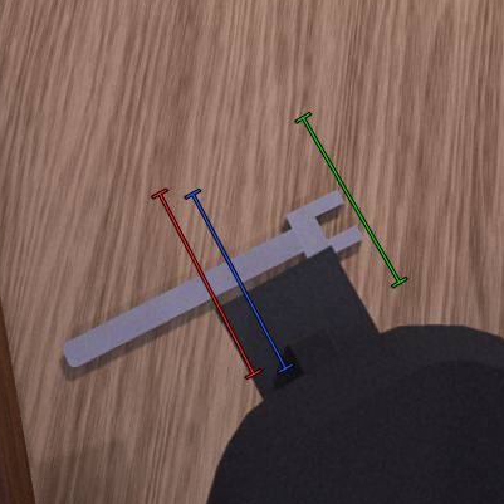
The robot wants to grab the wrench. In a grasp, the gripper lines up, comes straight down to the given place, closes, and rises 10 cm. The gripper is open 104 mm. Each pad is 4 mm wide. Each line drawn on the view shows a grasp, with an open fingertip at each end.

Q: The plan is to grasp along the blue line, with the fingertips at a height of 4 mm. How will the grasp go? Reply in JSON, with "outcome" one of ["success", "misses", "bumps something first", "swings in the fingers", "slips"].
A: {"outcome": "success"}
